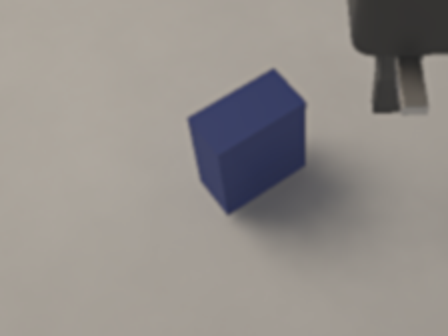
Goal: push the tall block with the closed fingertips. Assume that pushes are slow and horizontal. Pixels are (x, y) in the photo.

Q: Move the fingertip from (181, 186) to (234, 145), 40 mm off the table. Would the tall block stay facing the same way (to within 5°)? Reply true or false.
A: true
